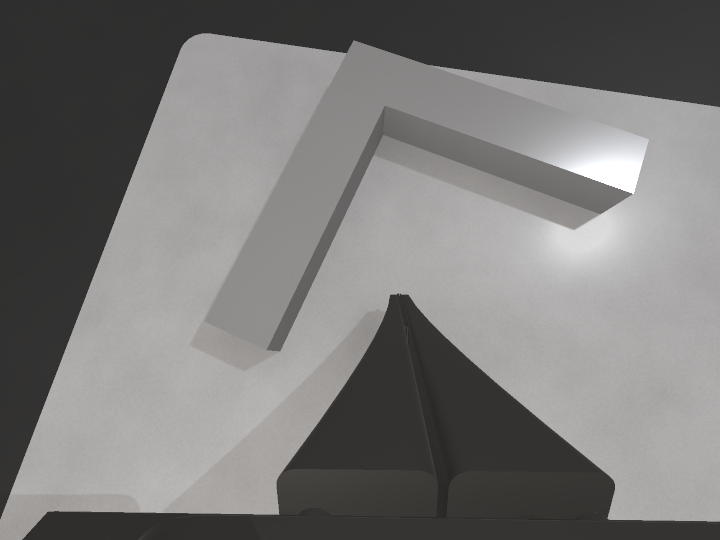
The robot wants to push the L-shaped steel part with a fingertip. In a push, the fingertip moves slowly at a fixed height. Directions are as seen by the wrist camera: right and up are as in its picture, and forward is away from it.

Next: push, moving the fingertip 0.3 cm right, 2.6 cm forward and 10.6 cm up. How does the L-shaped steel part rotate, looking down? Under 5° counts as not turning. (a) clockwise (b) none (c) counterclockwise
b

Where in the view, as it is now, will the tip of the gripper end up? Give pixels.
[399, 57]
